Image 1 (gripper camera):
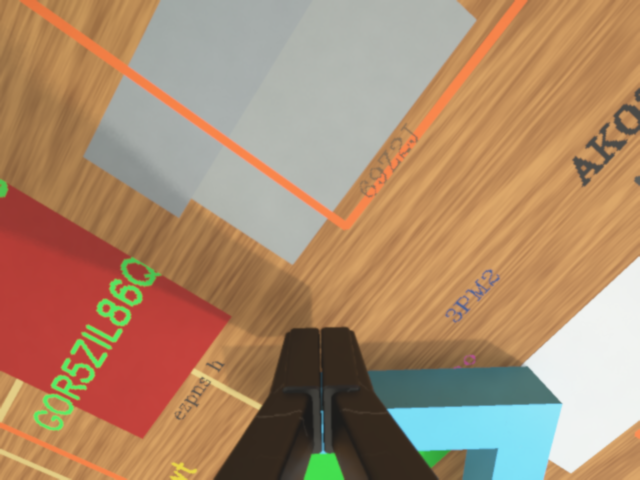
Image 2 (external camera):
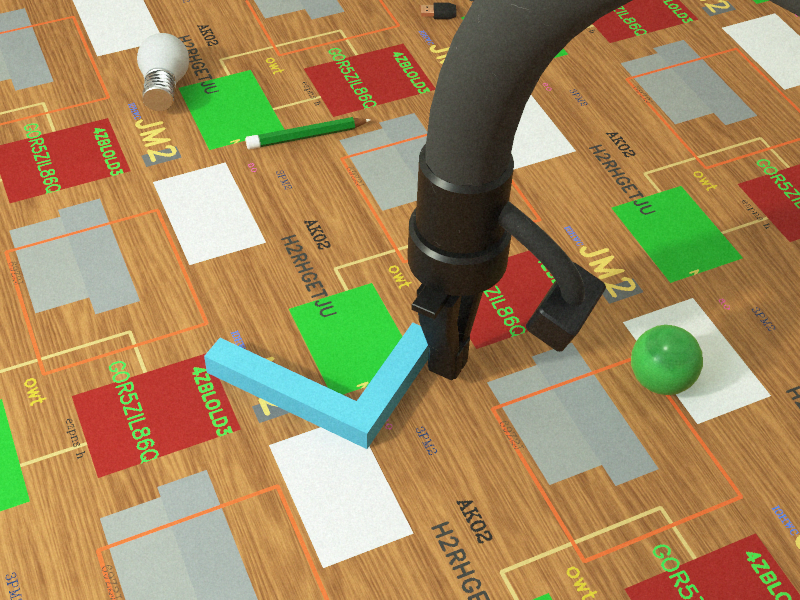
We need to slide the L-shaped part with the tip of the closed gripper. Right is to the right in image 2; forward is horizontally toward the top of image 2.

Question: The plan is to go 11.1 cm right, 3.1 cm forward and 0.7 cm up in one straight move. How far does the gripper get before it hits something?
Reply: All the way
